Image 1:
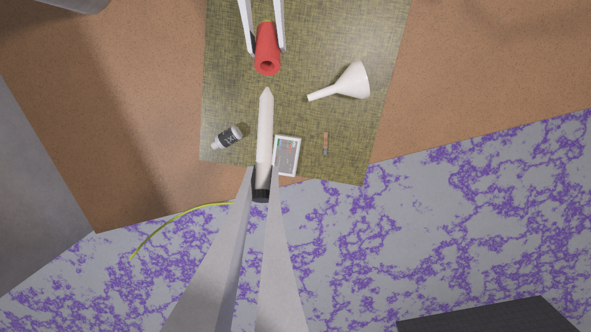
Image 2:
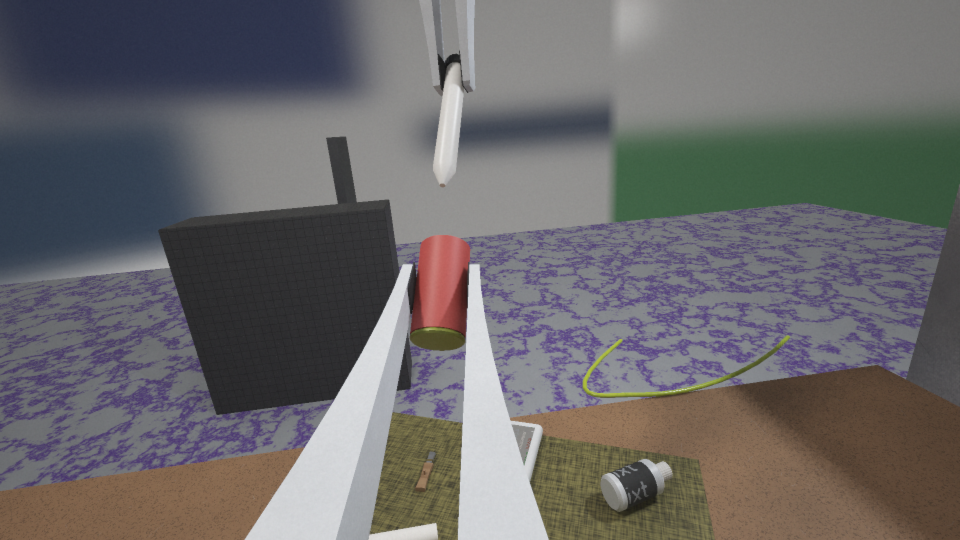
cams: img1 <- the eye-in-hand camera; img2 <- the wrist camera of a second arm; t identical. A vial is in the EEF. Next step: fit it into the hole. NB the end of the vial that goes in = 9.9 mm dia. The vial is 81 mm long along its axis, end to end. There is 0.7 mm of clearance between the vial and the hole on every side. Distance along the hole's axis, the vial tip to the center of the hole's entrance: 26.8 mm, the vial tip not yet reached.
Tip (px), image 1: (267, 87)
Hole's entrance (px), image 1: (267, 66)
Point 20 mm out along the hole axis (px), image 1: (266, 87)
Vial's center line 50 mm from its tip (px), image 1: (264, 152)
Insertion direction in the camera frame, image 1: [-0.01, -0.92, 0.40]
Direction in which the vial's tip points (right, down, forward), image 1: [0.00, -0.93, 0.38]
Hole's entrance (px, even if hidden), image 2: (445, 248)
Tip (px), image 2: (442, 185)
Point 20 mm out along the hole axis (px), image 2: (448, 208)
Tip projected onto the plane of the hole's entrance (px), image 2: (437, 239)
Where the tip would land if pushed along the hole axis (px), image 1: (268, 59)
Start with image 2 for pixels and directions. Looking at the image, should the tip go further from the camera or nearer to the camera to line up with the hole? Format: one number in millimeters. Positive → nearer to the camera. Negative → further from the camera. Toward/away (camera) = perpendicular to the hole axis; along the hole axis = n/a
-6.3
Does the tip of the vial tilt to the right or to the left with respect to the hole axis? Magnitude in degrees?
Left, 1°
